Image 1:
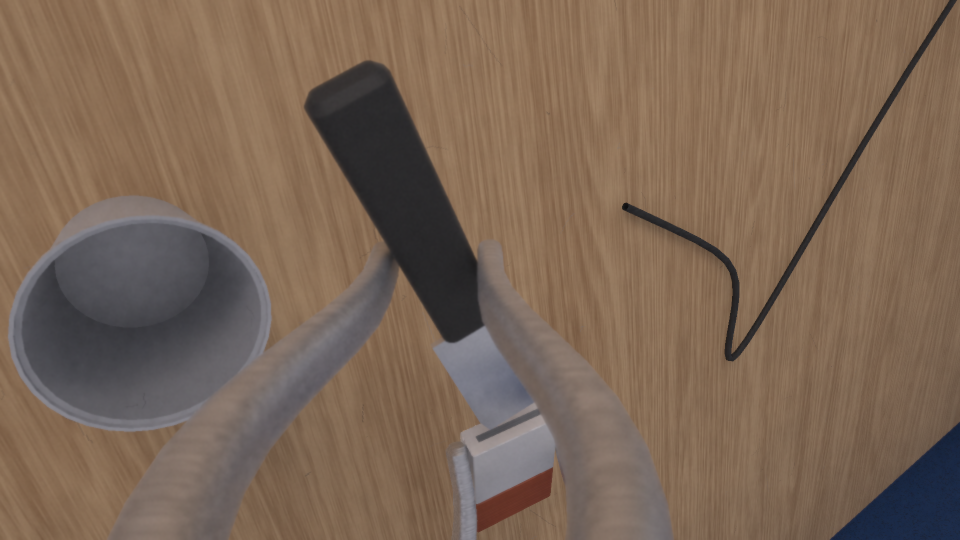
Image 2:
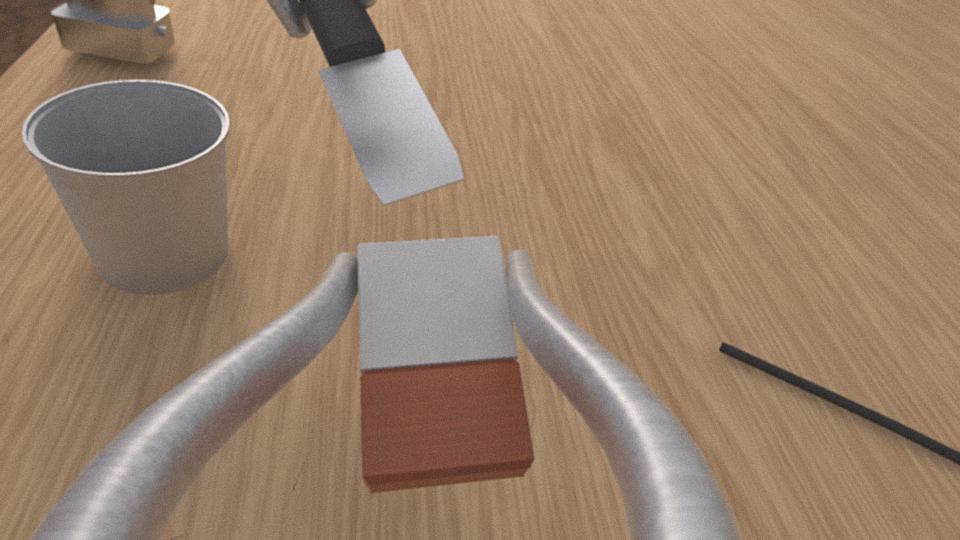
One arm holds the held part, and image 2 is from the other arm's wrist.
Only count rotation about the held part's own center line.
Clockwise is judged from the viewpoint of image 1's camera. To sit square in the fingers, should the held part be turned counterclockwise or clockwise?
Clockwise

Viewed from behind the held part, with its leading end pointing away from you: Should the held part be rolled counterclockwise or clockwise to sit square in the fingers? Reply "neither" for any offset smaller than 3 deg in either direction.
Clockwise

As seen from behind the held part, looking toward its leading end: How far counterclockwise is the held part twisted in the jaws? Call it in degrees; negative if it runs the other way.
26
